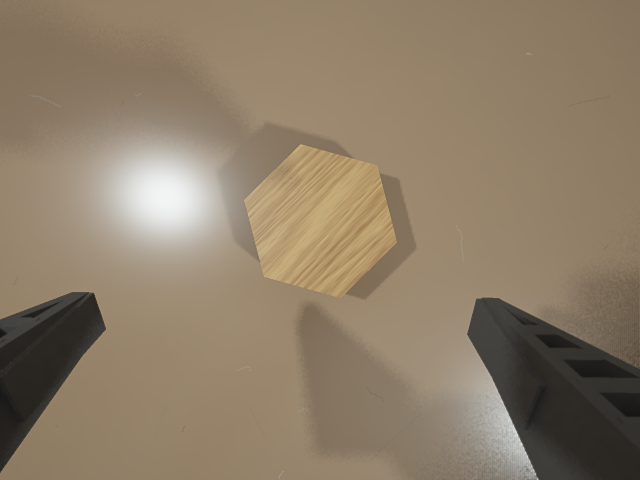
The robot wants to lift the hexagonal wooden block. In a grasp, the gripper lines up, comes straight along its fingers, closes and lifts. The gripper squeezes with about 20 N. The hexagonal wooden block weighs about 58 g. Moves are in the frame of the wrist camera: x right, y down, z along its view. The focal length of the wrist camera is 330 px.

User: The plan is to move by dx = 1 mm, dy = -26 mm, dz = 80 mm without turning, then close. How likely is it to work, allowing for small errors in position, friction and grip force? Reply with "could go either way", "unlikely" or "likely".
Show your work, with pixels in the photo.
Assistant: Open fingertips: [201, 229] and [403, 231]
Their height above the table: 15 mm
Way in: clear.
The fingers overlap it by 12 mm from their tips.
Width at the pads: 73 mm
Once gripped, the pads press on it about 5° from head-on.
Weight: about 58 g
Center of mass: [320, 222]
The pads can hold that.
Answer: likely

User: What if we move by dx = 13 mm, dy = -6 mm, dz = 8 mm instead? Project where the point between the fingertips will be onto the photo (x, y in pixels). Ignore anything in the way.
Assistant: [330, 288]

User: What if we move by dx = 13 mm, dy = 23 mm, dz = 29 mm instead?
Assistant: [326, 358]
